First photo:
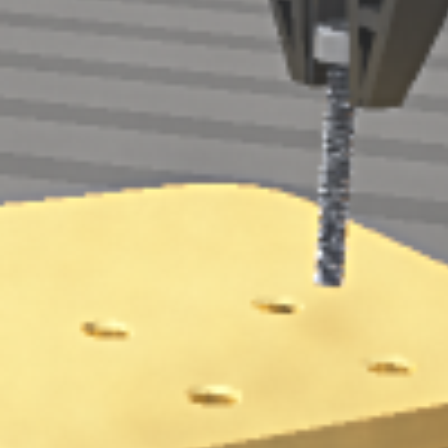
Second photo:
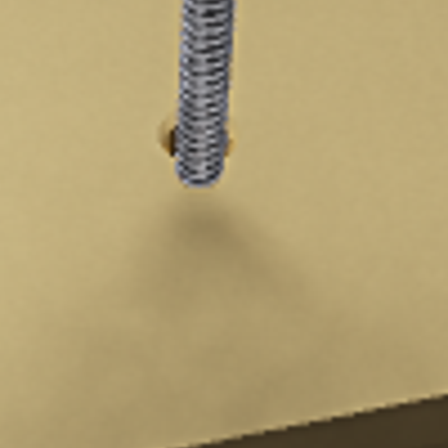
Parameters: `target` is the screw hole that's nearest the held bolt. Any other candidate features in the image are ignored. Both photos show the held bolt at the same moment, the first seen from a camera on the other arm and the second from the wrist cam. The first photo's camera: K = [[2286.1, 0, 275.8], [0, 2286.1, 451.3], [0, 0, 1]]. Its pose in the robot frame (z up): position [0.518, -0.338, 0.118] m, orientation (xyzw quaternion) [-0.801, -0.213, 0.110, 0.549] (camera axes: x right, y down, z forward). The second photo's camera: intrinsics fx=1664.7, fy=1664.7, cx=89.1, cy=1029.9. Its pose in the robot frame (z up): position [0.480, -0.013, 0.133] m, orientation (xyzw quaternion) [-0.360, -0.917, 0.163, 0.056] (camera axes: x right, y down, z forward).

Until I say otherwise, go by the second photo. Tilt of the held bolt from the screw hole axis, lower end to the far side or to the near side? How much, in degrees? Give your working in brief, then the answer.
If it were straight, the held bolt would be seen about 47° from end-on
It's seen about 47° from end-on
Its tail end leans 47 - 47 = 0°
=> 0°
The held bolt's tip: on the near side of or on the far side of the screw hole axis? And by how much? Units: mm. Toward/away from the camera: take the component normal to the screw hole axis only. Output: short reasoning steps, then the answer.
The second photo: lower end at (199, 171), screw hole at (198, 133)
The first photo: lower end at (328, 284), screw hole at (277, 304)
Let g be the gap along the axis, d the offset away from the second photo's camera, and s the offset to the right in the second photo
s ≈ 0.2 mm
In the second photo it looks -2.7 mm out along the axis: 0.74 g + 0.67 d = -2.7
In the first photo it looks 6.4 mm across the axis (right is positive): -0.96 d - 0.29 s = 6.4
Solving: g = 2.4 mm, d = -6.7 mm
=> near side, 6.7 mm
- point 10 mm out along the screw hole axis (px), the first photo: (281, 227)
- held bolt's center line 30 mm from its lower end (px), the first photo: (345, 47)
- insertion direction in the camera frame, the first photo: [-0.06, 0.93, 0.37]
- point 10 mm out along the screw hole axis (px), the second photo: (205, 23)
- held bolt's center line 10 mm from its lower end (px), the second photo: (205, 60)
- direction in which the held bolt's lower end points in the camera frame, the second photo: [0.01, 0.34, 0.94]
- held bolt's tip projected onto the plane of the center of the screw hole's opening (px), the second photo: (197, 196)
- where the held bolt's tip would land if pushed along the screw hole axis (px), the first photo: (327, 302)
